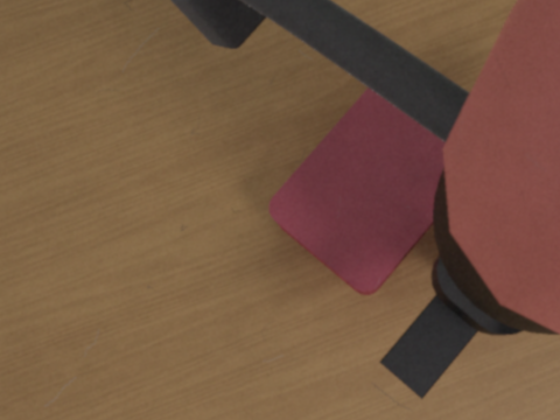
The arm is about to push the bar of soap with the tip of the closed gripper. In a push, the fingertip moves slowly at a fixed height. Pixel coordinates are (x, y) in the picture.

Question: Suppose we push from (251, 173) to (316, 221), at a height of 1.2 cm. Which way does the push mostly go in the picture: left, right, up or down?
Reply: right

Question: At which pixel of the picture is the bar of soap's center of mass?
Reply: (383, 179)

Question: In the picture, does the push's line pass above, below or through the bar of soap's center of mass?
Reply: Below it

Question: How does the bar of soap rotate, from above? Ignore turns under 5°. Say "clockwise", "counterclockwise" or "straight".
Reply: counterclockwise
